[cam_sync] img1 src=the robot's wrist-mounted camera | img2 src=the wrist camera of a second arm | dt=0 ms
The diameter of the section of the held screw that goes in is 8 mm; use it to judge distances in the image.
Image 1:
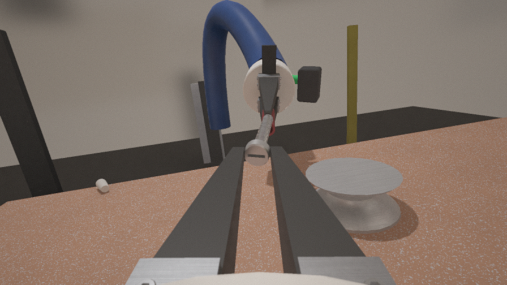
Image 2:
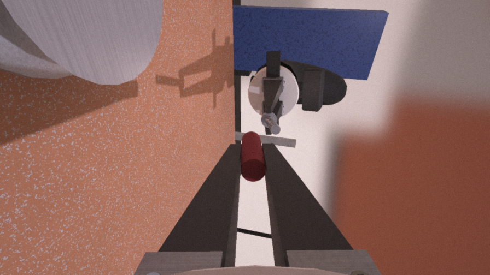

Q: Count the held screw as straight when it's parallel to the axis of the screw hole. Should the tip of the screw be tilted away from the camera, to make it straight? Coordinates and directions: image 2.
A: Yes
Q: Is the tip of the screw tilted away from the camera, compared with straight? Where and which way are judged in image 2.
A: No
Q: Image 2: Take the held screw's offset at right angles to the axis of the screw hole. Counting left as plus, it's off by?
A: -18.6 mm
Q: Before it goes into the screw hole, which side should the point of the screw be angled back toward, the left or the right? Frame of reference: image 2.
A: It should be angled back toward the left.
